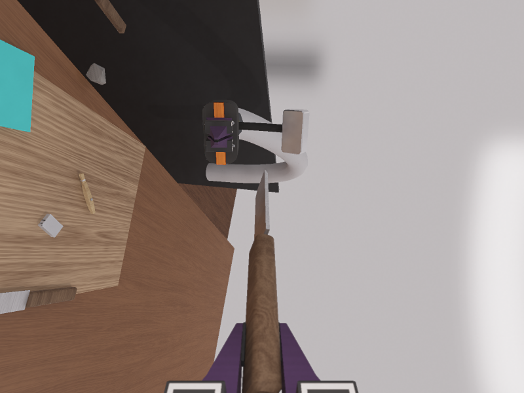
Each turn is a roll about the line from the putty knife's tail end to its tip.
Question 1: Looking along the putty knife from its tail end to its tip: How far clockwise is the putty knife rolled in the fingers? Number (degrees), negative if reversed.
+18

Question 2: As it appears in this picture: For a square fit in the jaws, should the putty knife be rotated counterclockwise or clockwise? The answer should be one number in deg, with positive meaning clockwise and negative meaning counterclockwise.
-18
